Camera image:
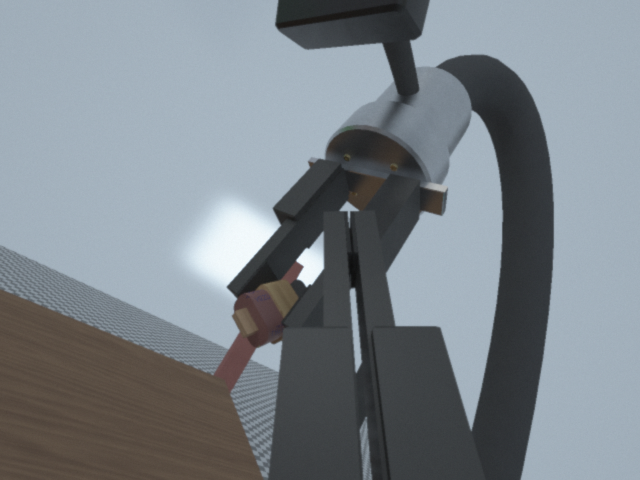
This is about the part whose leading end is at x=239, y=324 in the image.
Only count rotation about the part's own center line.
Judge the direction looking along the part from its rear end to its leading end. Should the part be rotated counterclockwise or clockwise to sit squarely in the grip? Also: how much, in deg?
32 degrees clockwise

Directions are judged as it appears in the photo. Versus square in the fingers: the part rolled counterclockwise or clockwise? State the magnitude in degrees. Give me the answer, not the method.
32 degrees clockwise
